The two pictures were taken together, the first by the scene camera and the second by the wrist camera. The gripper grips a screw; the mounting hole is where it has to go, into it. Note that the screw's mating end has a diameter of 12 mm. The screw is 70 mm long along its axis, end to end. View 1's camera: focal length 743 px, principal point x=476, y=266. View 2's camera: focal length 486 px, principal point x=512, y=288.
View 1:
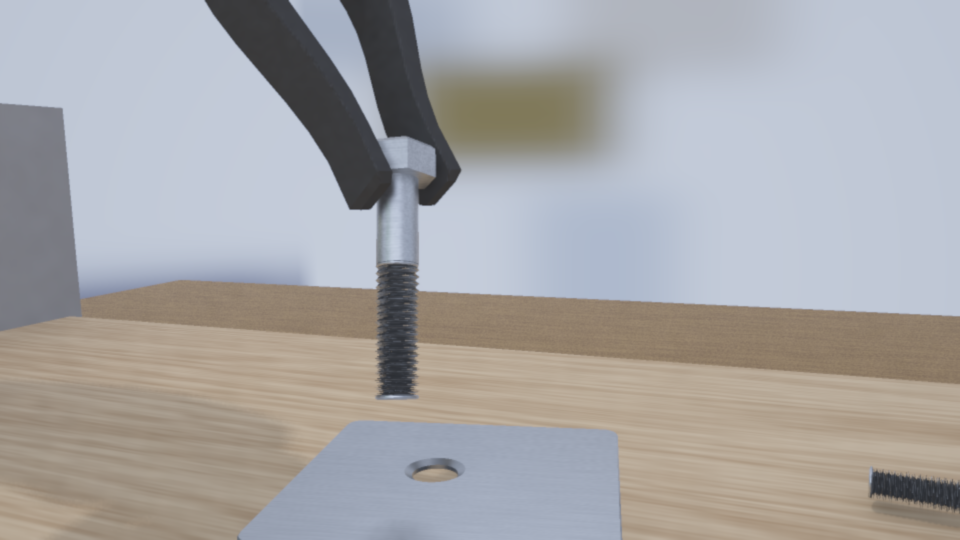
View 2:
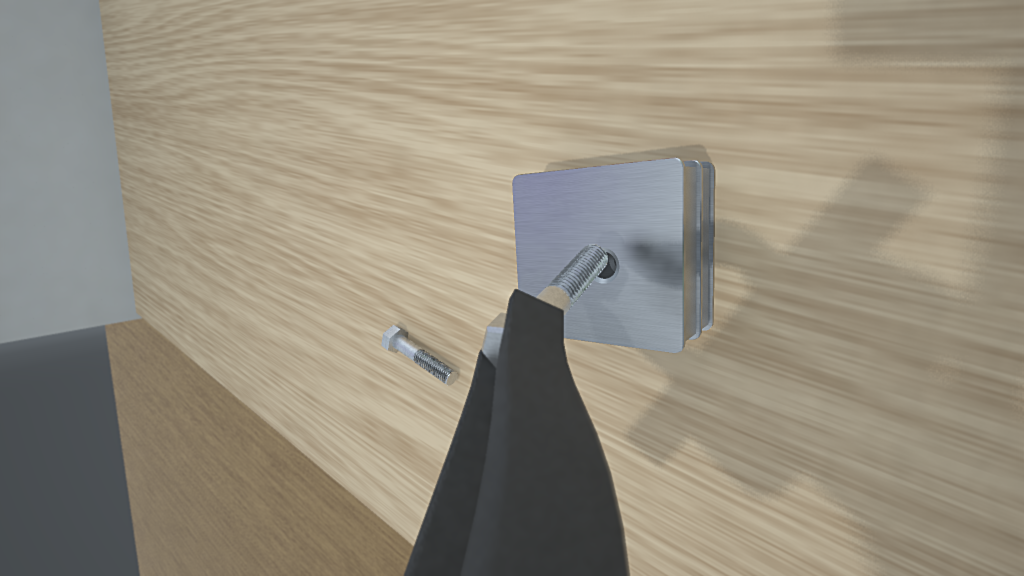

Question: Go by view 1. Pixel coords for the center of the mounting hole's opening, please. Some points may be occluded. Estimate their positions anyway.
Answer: x=434, y=469
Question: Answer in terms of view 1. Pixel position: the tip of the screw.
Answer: x=397, y=399
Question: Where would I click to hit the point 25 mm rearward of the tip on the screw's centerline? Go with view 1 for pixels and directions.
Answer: x=397, y=305
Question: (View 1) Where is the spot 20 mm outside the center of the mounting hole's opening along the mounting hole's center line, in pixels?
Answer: x=432, y=398
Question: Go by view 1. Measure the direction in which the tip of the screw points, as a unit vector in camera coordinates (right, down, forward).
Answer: [0.02, 0.98, -0.21]
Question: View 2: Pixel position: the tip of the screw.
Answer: x=594, y=256
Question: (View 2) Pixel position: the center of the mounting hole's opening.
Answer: x=602, y=265
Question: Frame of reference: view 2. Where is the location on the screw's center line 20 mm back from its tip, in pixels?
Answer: x=574, y=279
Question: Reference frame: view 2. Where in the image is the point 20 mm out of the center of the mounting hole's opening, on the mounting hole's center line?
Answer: x=580, y=271
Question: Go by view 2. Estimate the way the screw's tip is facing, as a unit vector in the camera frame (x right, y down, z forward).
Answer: [0.51, -0.48, 0.71]
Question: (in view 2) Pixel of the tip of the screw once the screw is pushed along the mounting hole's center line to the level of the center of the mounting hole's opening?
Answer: x=618, y=250
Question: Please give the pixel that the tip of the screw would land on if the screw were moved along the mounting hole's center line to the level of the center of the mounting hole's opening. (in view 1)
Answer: x=399, y=478
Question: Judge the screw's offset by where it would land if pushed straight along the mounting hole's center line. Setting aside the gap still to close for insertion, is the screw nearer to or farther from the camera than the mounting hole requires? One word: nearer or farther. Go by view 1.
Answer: nearer
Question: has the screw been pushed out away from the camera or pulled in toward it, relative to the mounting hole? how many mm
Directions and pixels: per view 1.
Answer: pulled in toward the camera, 4.5 mm
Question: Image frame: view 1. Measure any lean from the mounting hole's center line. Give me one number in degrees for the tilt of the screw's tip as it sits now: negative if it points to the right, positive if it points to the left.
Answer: +2°
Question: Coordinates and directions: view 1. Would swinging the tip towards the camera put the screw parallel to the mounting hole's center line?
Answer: no
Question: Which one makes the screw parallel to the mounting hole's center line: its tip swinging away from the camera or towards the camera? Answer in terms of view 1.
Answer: away
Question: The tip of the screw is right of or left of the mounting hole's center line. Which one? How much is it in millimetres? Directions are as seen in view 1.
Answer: 9.5 mm left
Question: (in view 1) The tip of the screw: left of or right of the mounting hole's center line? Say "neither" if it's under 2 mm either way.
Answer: left
